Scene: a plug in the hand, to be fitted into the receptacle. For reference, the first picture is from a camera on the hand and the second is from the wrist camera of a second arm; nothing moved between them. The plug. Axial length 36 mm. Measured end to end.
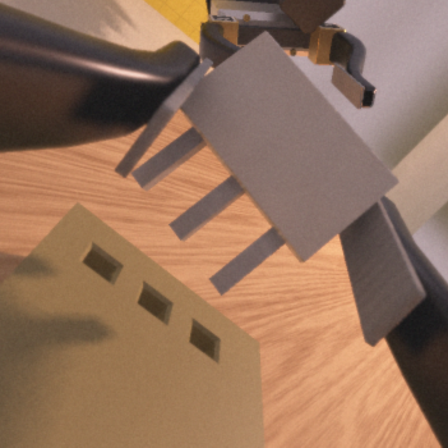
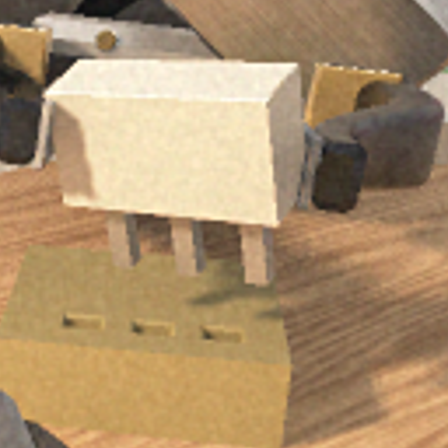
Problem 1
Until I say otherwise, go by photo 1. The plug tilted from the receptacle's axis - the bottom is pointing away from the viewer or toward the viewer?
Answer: Toward
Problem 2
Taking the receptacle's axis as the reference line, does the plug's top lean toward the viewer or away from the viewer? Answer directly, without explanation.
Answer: Away
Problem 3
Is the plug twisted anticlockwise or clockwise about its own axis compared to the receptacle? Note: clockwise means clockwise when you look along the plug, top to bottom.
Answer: Clockwise
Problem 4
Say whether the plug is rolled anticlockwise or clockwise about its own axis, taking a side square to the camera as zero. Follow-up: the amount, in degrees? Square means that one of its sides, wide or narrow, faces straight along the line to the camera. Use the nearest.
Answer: Clockwise, 11.1°
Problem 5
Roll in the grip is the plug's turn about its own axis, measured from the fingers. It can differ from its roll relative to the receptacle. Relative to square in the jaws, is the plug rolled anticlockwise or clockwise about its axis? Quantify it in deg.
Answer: Clockwise, 21.2°
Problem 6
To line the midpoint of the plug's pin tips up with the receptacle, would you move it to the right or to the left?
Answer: Right
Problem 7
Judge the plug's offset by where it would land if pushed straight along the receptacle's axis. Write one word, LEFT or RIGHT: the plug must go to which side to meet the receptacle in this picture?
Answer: RIGHT
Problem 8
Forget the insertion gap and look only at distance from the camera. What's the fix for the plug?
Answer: Move it toward the camera.
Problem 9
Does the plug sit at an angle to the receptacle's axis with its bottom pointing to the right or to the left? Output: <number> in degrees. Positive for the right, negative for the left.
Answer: -8.2
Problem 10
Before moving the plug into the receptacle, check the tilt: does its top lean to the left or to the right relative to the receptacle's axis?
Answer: Right
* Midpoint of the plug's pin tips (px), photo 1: (176, 233)
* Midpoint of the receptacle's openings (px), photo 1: (155, 302)
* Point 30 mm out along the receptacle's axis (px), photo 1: (266, 185)
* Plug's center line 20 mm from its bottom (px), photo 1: (262, 165)
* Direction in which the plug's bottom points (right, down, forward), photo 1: [-0.78, 0.61, -0.15]
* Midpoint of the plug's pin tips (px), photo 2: (191, 269)
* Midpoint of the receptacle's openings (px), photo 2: (152, 327)
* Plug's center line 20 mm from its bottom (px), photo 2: (178, 167)
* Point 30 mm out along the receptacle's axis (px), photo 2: (168, 162)
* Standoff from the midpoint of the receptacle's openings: 11.9 mm
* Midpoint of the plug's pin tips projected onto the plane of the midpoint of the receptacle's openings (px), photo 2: (185, 334)
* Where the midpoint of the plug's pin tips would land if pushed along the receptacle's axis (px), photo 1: (134, 278)
